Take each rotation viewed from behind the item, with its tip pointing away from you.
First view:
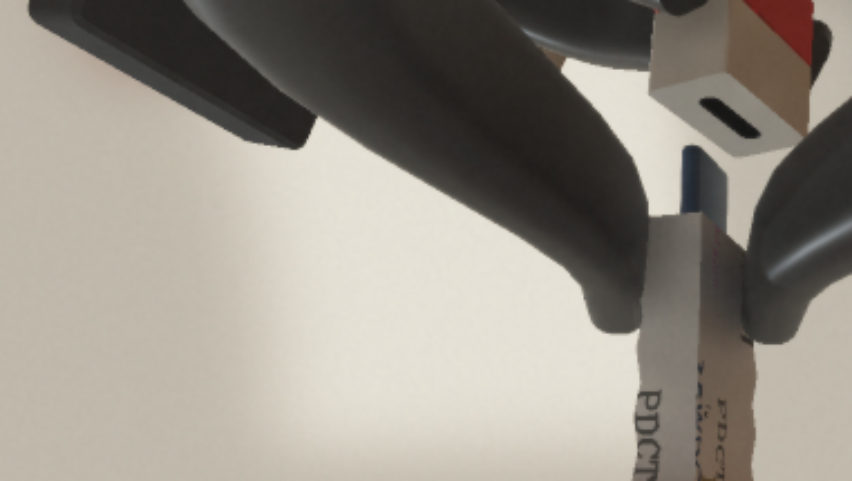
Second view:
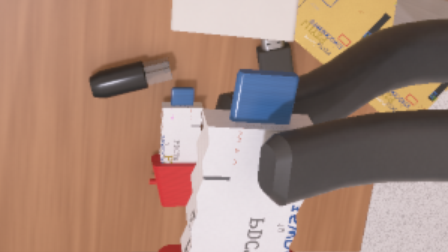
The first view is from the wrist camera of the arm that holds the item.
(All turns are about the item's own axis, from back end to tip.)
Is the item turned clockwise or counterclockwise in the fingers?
Counterclockwise

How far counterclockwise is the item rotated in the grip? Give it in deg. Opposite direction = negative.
21

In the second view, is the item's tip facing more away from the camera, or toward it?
Toward
